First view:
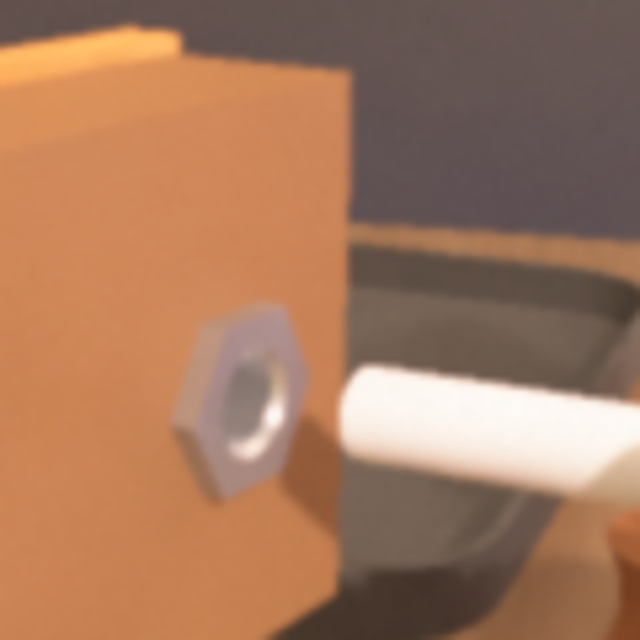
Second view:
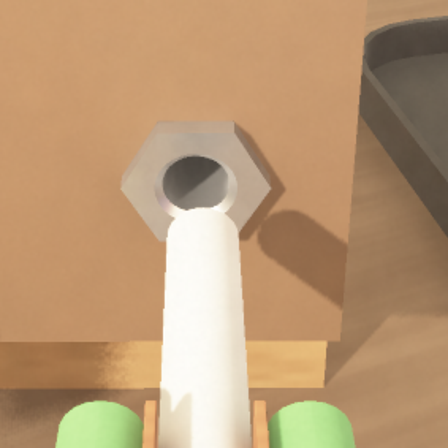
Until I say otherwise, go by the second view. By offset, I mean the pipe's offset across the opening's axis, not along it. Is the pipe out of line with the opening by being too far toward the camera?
Yes

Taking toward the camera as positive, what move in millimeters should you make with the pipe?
-1.4 mm

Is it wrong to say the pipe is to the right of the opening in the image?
No

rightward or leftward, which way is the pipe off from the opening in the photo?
rightward

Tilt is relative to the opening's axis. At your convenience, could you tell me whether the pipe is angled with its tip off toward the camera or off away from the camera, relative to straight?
Away
